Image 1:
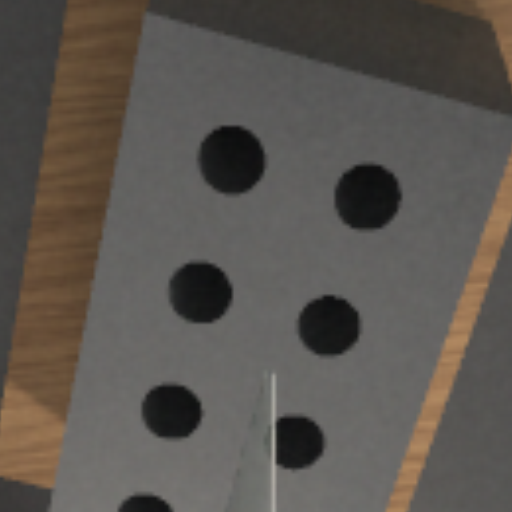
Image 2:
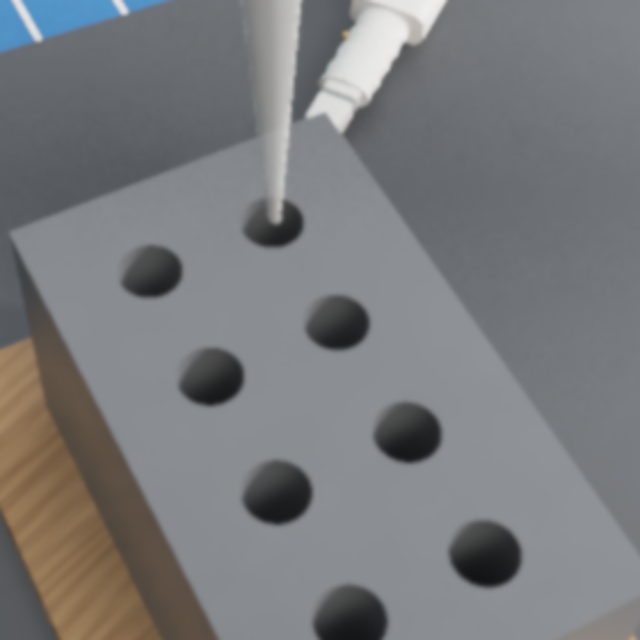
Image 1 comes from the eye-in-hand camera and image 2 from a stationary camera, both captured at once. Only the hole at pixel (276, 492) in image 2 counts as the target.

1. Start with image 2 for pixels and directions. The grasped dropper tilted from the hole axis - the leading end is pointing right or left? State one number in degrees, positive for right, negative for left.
1
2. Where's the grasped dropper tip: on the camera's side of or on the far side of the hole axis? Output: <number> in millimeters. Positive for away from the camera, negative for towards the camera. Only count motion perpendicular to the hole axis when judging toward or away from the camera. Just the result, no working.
26
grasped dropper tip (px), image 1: (269, 374)
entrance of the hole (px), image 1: (171, 412)
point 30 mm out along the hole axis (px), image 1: (156, 505)
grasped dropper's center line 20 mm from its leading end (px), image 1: (260, 442)
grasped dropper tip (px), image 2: (274, 218)
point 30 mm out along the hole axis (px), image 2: (281, 377)
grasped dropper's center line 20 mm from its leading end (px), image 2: (272, 120)
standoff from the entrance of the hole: 28 mm
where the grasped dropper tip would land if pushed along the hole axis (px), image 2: (270, 333)
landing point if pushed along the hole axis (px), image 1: (273, 295)
